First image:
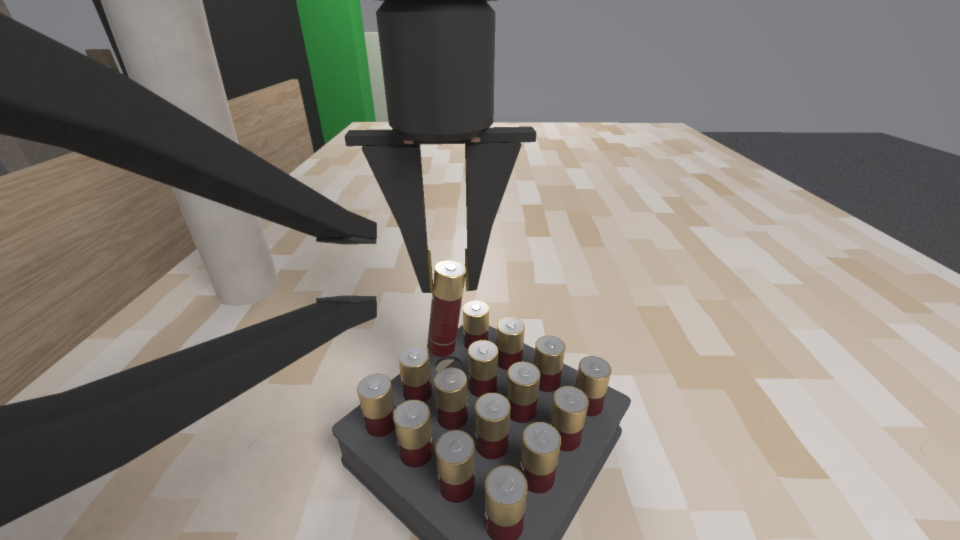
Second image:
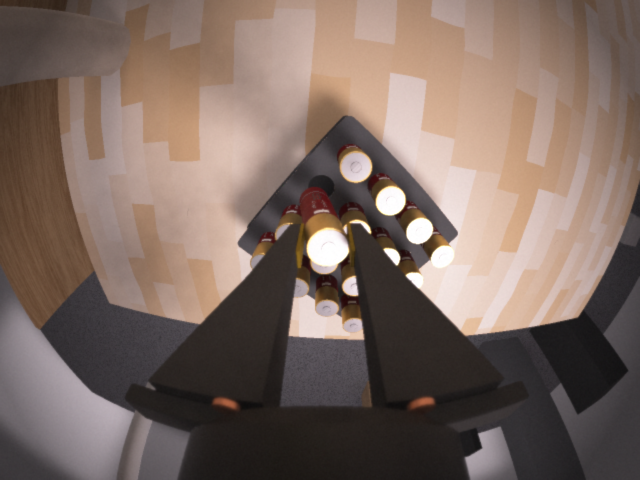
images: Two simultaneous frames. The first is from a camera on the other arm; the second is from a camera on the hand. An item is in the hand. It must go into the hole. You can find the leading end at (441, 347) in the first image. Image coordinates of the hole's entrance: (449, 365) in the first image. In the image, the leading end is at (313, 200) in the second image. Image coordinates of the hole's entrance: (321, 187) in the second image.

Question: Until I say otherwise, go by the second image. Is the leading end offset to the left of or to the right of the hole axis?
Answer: left
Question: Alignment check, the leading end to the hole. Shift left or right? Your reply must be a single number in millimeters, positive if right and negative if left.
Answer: 5
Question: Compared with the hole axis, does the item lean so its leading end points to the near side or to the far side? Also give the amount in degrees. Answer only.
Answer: far side, 1 degree
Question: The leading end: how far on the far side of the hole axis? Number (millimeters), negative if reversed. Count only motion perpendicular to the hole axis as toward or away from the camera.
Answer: 3
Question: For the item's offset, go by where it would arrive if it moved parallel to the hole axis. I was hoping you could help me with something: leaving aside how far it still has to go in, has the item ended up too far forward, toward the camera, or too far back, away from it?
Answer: back
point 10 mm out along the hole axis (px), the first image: (448, 356)
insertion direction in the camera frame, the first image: [0.00, 0.85, 0.53]
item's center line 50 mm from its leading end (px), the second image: (323, 230)
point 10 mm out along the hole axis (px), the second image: (321, 191)
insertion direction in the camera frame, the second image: [0.02, -0.48, 0.88]
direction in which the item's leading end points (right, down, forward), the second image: [-0.12, -0.46, 0.88]
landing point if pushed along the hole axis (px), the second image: (315, 191)
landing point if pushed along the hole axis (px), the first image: (442, 368)
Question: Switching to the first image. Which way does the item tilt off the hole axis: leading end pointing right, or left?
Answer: left
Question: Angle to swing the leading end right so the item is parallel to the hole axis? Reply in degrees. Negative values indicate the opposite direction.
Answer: 8
